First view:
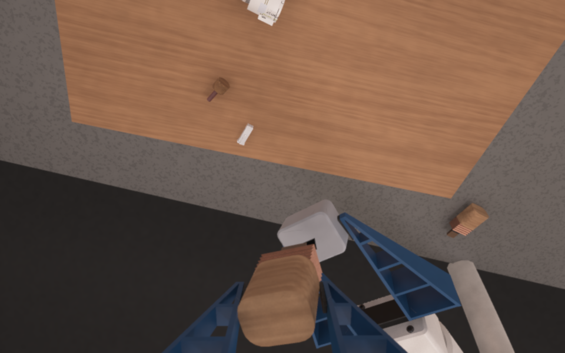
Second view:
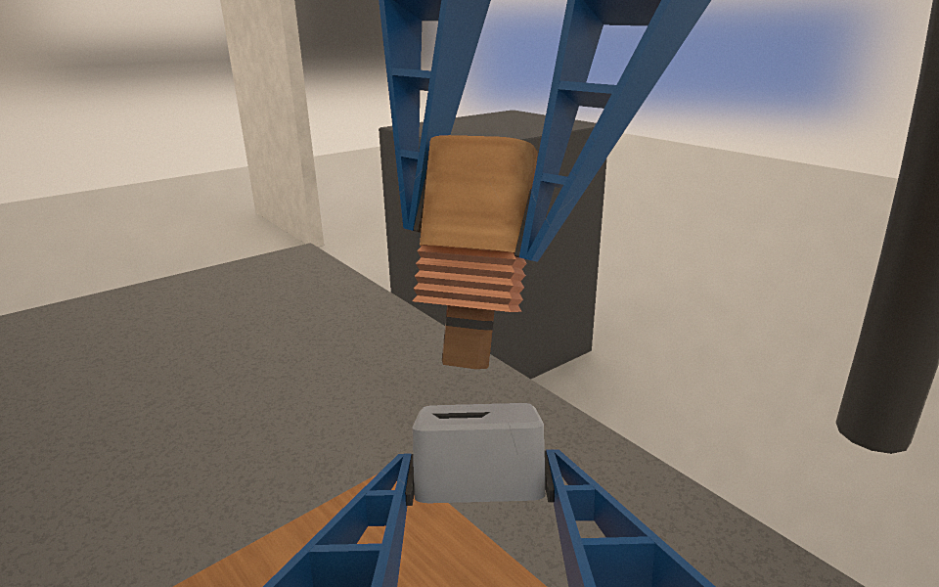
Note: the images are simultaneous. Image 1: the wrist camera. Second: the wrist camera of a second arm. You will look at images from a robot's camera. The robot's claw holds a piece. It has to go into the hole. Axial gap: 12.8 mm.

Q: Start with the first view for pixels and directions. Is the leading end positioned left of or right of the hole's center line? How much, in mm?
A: left, 5.0 mm
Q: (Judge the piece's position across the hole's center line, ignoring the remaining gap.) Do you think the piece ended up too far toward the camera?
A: Yes
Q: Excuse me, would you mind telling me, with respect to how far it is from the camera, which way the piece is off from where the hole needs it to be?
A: Too near the camera
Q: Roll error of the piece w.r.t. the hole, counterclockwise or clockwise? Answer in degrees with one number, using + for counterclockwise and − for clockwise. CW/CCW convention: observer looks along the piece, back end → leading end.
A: -15
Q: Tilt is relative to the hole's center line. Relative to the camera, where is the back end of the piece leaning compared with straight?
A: Toward the camera
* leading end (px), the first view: (295, 248)
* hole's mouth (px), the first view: (305, 247)
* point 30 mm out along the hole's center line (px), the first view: (293, 276)
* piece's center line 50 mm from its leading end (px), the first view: (281, 299)
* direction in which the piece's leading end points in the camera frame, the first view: [0.16, -0.25, 0.95]
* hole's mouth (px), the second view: (460, 415)
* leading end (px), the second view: (462, 366)
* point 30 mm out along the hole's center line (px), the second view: (457, 307)
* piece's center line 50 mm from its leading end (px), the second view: (479, 194)
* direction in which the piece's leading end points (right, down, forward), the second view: [-0.10, 0.99, 0.00]
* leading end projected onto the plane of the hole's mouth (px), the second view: (463, 410)
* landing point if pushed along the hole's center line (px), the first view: (300, 238)
